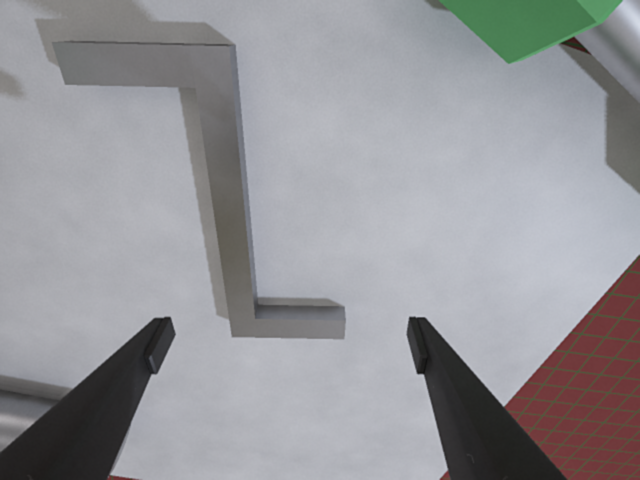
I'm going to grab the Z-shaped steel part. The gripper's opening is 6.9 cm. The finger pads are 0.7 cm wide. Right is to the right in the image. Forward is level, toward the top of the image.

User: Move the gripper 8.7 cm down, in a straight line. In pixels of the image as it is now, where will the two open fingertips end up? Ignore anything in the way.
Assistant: (234, 201) and (372, 200)

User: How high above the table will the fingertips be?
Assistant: -0.1 cm

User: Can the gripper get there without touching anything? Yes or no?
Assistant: No

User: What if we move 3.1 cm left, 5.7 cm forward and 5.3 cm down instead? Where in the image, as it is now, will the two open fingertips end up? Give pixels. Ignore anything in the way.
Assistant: (102, 88) and (304, 87)

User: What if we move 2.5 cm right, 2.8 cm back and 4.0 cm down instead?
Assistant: (279, 306) and (440, 306)
